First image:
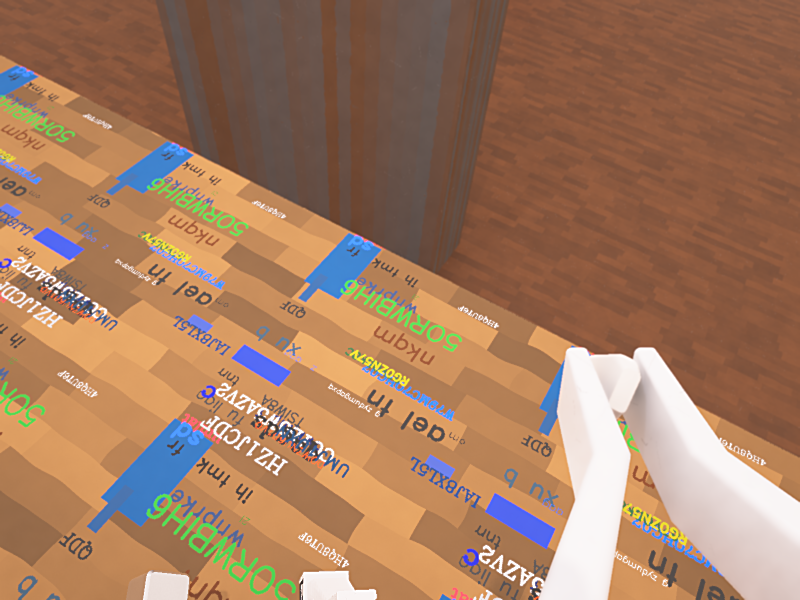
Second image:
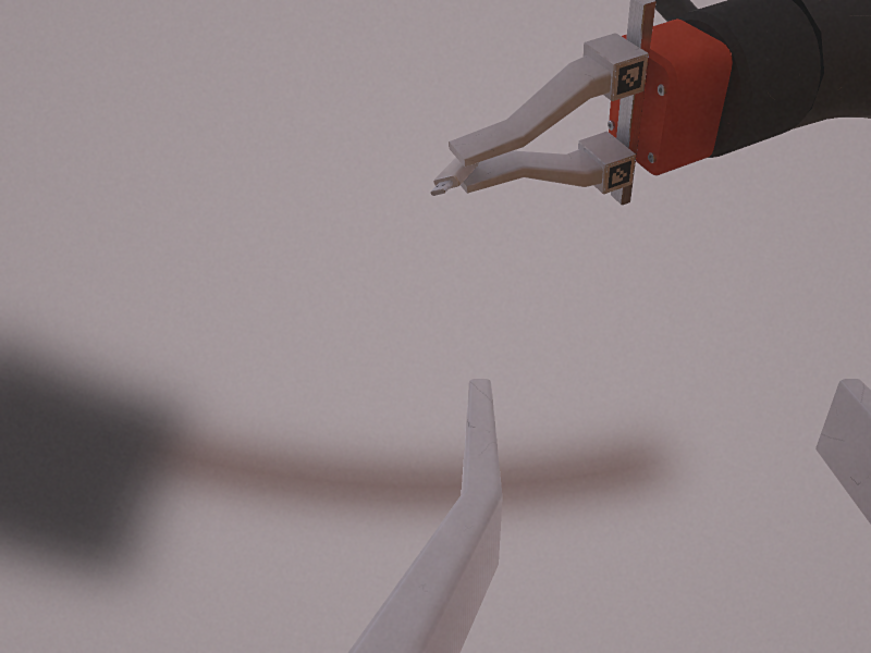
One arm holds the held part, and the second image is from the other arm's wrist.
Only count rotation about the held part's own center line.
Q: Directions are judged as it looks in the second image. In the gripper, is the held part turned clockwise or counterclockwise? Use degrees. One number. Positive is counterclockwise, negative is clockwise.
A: 27

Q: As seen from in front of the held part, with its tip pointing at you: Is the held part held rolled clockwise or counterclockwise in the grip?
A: counterclockwise

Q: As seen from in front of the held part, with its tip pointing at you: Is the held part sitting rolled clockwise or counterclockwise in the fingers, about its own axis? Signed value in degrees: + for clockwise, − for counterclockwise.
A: -27

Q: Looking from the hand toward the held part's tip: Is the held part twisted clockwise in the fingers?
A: yes
